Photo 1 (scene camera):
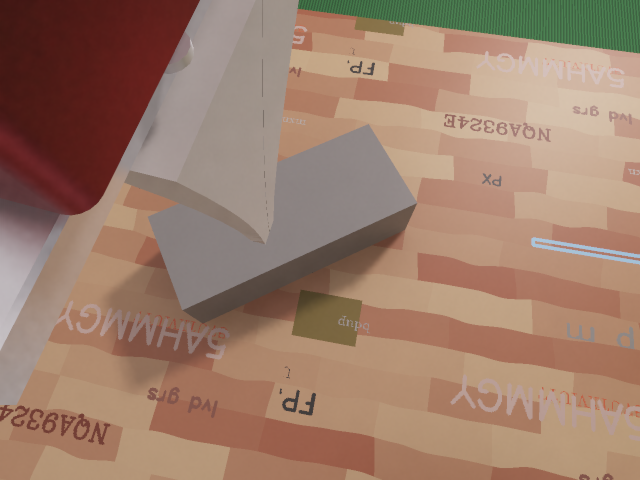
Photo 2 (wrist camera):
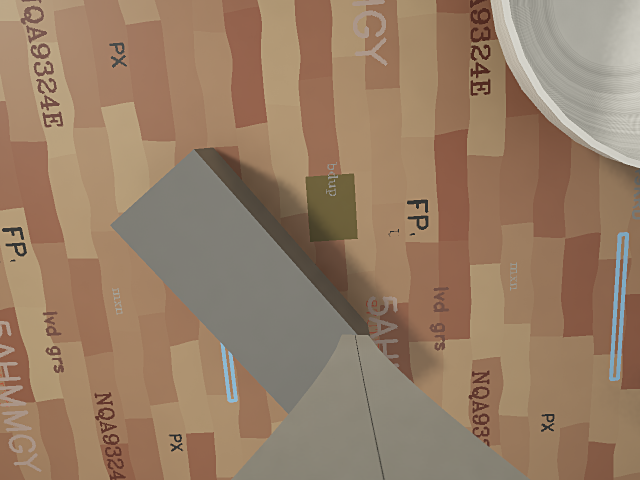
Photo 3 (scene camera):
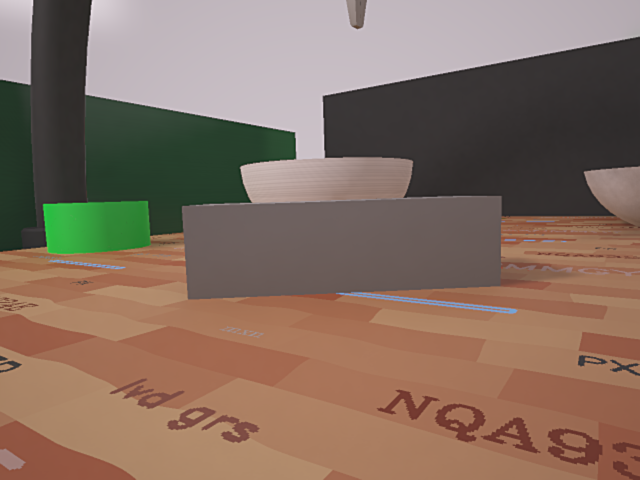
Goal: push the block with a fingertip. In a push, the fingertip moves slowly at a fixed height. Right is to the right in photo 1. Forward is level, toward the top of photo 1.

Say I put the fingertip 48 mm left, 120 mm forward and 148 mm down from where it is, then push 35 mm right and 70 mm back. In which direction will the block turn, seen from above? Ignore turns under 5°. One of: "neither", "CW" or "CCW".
CCW
